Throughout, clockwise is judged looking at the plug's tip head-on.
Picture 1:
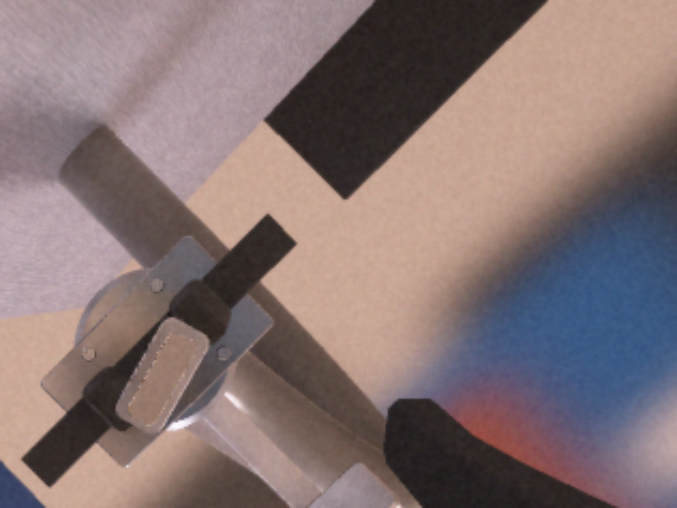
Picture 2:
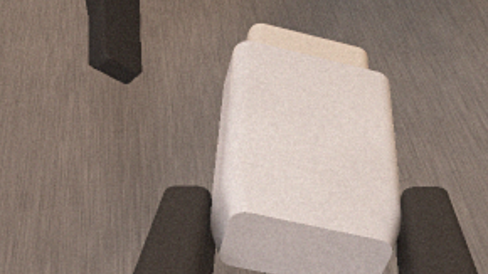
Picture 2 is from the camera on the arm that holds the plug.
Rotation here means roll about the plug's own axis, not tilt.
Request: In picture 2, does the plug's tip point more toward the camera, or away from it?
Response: away

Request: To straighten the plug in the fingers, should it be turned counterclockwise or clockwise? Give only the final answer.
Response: clockwise
